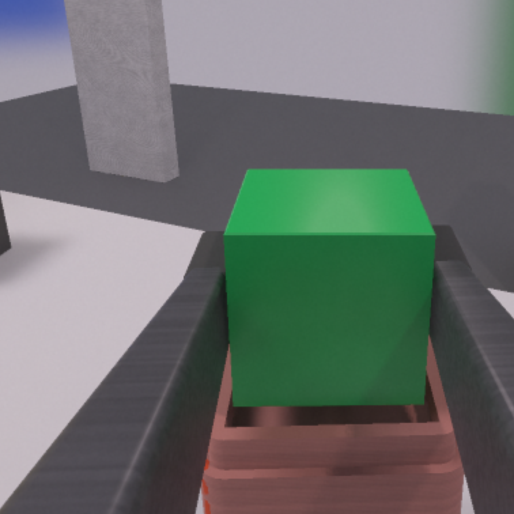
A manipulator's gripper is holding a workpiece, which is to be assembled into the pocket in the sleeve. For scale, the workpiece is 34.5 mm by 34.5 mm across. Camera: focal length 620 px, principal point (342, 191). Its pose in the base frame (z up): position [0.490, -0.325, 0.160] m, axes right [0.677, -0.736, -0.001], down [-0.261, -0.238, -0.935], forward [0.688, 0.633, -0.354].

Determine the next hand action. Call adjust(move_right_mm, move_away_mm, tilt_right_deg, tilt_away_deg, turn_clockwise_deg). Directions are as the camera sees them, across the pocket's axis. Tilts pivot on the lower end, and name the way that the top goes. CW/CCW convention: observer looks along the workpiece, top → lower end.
adjust(0.6, 0.2, -1, -1, 0)
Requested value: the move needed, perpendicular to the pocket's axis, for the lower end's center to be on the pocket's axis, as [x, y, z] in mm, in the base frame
[0.6, -0.3, 0.0]
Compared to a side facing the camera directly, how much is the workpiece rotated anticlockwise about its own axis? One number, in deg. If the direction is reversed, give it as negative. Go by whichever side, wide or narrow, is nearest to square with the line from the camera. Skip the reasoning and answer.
+1
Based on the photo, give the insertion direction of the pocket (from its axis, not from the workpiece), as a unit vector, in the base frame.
[0.00, 0.00, -1.00]
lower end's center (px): (327, 351)
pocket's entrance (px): (330, 359)
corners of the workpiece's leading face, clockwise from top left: (252, 309), (400, 308), (423, 406), (233, 408)
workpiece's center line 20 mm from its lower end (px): (328, 264)
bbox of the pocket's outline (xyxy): [223, 308, 439, 427]
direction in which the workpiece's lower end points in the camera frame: [-0.01, 0.94, 0.34]
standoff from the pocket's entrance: 2.1 mm
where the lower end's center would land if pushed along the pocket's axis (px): (328, 360)
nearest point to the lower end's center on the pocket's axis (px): (330, 350)
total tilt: 1 degree
